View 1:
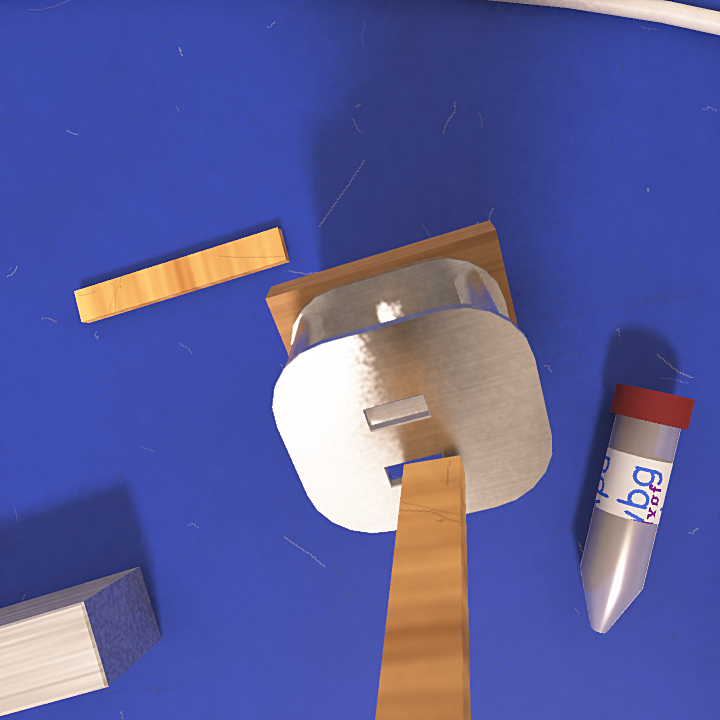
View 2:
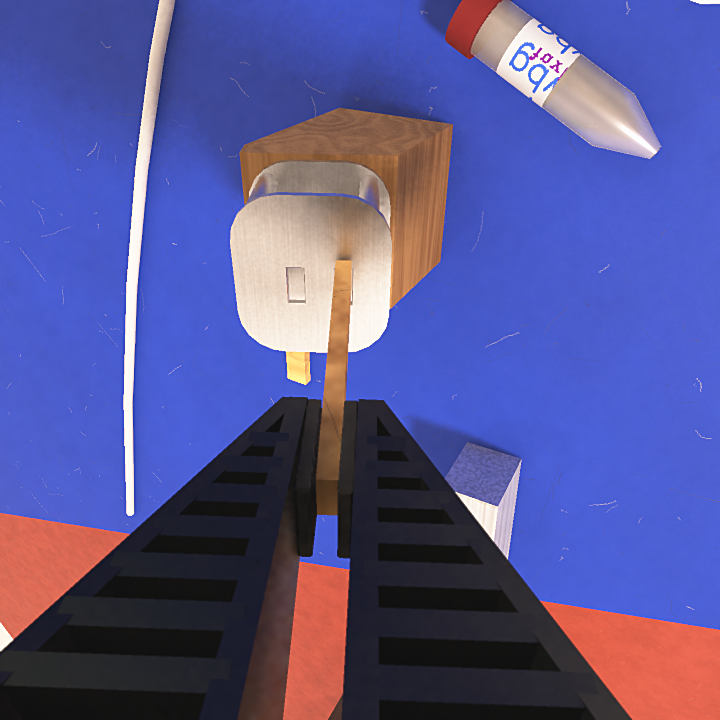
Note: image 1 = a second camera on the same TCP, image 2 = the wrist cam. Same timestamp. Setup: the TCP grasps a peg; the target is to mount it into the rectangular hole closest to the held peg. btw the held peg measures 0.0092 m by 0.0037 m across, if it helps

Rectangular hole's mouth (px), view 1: (416, 470)
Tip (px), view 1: (434, 469)
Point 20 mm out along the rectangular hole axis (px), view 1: (425, 559)
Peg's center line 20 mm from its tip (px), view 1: (430, 562)
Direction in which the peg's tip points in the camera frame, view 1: [0.13, -0.47, 0.87]
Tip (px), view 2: (343, 277)
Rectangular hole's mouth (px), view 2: (343, 287)
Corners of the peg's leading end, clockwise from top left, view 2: (335, 260), (351, 260), (351, 293), (335, 293)
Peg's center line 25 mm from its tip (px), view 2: (338, 345)
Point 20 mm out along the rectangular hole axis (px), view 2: (339, 331)
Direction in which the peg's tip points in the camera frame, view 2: [0.02, -0.66, 0.75]
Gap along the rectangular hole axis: 0.7 mm
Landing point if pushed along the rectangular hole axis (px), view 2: (343, 276)
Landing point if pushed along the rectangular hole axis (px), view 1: (433, 466)

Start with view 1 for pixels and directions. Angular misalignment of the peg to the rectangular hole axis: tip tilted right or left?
Right

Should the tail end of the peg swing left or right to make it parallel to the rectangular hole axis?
Right

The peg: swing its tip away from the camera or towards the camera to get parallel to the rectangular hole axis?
Away

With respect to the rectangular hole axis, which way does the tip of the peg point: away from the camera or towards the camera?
Towards

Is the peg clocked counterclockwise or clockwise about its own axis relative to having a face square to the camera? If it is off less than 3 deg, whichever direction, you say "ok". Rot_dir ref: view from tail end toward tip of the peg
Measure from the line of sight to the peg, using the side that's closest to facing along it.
Counterclockwise

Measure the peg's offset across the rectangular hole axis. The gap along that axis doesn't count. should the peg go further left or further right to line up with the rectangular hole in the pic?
further left

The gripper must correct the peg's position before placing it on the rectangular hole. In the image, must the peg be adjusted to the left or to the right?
To the left

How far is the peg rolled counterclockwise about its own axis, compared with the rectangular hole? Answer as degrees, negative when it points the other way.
-1

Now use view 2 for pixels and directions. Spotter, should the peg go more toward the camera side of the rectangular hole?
No

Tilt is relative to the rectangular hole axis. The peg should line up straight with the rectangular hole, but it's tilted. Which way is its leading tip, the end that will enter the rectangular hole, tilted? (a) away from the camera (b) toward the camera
b

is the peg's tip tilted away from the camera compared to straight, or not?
no
